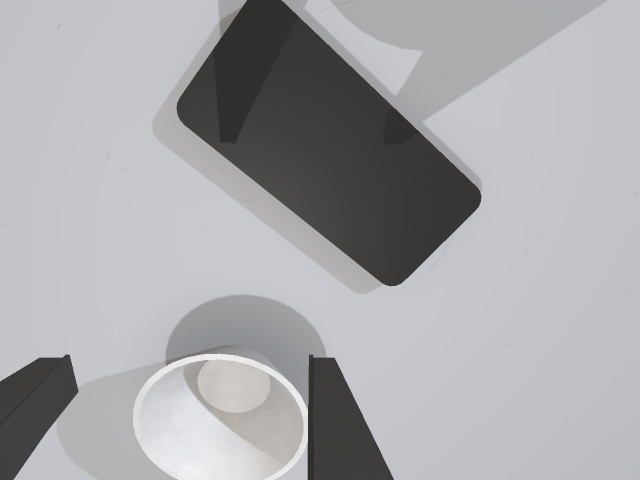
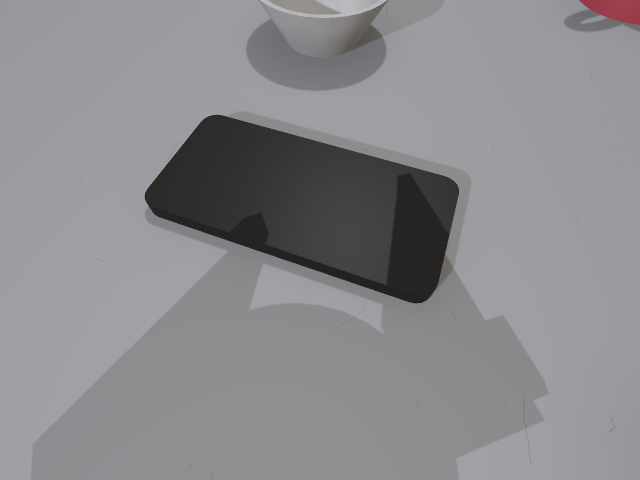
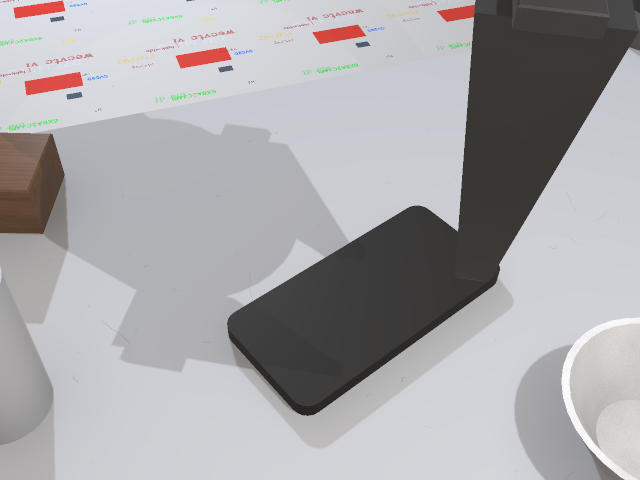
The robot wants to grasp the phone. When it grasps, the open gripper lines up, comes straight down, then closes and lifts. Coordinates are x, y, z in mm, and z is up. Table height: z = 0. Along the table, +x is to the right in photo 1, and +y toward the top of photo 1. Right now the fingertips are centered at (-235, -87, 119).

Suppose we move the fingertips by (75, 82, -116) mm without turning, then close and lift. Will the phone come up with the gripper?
No

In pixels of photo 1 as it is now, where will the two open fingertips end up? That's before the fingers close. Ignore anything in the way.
(340, 61) and (467, 63)

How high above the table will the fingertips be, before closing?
2 mm
